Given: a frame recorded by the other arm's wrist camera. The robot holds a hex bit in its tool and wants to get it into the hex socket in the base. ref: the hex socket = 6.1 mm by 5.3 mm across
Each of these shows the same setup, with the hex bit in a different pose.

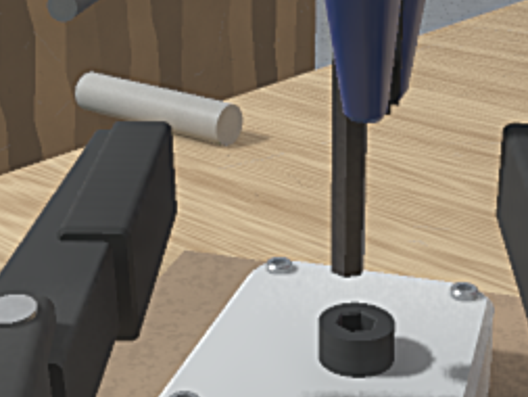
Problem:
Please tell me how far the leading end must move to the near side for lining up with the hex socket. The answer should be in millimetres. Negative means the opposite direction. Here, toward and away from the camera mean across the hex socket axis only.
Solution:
-5.3
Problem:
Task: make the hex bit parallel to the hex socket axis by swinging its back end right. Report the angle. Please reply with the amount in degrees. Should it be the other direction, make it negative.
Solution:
0
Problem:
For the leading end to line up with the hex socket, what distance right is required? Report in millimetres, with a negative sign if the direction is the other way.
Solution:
1.5
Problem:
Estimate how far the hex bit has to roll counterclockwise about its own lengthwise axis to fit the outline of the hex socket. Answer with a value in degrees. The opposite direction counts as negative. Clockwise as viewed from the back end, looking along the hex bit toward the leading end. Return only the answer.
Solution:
-4
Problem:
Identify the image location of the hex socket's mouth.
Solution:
(356, 321)
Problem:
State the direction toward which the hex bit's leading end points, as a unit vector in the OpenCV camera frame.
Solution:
[0.02, 0.95, 0.33]

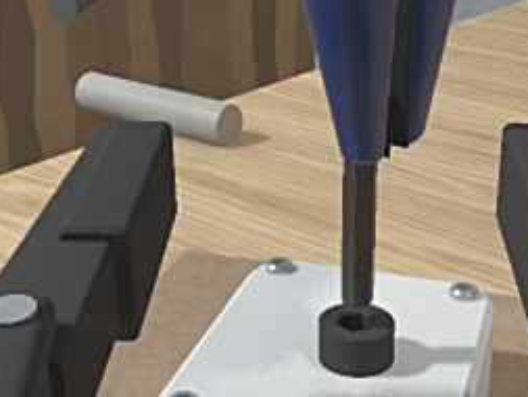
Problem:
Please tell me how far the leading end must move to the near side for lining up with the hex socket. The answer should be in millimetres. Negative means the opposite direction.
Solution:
0.0
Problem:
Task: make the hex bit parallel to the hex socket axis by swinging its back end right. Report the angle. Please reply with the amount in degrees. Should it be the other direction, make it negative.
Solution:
0
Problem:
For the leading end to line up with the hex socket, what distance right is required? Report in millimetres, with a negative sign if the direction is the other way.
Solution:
0.0
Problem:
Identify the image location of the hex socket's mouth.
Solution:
(356, 321)
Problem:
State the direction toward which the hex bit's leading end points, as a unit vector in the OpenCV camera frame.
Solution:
[0.01, 0.95, 0.32]

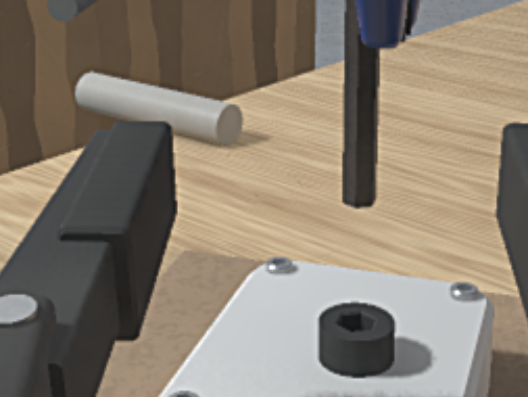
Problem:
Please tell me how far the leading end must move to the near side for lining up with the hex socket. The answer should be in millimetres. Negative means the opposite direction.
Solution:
0.0
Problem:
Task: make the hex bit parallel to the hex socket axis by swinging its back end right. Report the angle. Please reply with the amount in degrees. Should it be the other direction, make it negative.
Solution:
0
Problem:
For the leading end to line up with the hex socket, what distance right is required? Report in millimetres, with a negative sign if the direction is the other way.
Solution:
0.0
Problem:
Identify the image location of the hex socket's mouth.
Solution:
(356, 321)
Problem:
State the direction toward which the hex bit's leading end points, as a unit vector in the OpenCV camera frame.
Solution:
[0.01, 0.95, 0.33]

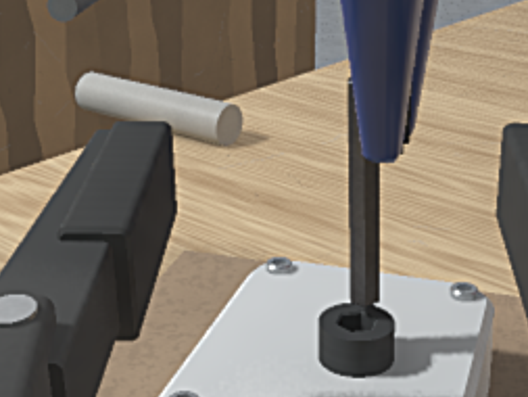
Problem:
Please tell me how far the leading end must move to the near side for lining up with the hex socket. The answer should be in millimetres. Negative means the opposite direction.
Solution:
2.9
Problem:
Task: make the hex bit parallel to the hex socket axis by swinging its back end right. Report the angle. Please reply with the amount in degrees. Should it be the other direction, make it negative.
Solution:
2
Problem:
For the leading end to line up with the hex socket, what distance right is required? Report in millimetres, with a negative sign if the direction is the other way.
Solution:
-1.2
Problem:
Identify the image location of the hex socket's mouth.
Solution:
(356, 321)
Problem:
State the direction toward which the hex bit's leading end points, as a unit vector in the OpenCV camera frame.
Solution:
[0.04, 0.95, 0.30]

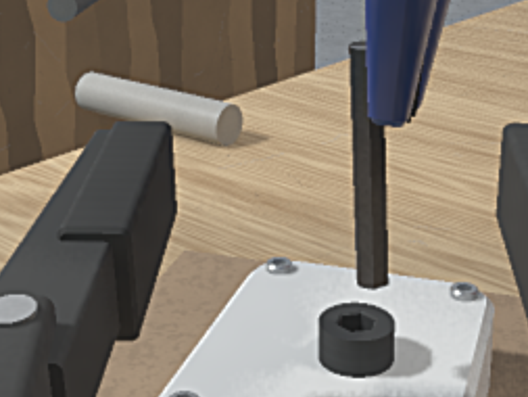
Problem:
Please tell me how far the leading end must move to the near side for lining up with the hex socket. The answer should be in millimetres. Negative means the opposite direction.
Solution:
-4.8
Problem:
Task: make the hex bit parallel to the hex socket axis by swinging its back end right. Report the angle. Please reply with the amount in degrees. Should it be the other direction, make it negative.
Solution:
3
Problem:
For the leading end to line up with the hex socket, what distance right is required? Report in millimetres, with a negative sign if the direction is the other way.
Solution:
-2.2
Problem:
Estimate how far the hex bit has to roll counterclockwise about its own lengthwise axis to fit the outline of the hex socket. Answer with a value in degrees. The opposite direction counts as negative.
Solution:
-17
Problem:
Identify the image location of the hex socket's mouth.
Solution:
(356, 321)
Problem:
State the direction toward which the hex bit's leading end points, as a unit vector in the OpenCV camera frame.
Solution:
[0.06, 0.96, 0.26]
